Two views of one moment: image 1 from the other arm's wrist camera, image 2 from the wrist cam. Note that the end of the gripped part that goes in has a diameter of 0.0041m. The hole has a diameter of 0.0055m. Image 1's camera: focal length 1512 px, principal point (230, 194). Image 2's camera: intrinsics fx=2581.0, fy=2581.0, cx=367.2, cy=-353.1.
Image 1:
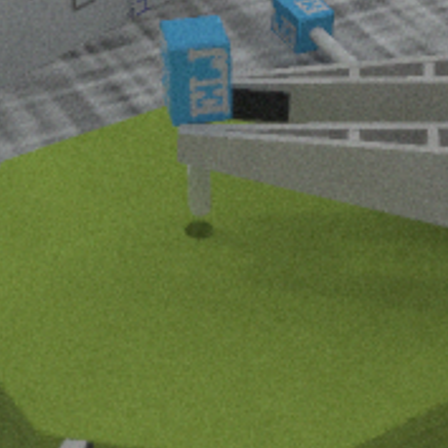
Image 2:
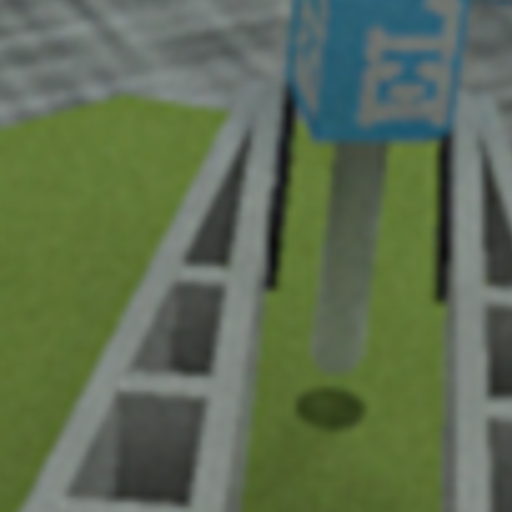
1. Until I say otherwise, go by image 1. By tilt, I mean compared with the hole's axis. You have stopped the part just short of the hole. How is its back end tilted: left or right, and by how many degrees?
Left, 2°
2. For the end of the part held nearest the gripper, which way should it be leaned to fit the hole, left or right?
right
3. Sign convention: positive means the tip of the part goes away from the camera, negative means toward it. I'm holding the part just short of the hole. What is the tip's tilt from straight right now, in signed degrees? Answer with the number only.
-2
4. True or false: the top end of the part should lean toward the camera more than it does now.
True
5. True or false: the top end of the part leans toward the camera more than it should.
False
